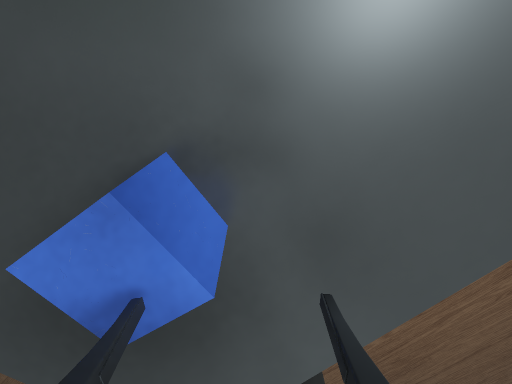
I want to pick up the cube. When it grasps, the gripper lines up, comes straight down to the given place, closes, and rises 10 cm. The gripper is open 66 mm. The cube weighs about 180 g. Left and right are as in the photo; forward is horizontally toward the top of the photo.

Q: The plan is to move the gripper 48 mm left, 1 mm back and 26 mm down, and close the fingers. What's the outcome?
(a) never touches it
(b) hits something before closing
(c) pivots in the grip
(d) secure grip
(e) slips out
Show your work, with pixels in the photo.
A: Open fingertips: (66, 259) and (205, 256)
Their height above the table: 41 mm
Way in: a finger hits the cube at (198, 287).
Answer: b

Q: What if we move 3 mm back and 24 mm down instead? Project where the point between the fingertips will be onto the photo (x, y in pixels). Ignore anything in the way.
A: (236, 265)

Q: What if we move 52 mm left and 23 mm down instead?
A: (123, 261)

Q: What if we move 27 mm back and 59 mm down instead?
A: (241, 258)

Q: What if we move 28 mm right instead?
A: (306, 300)
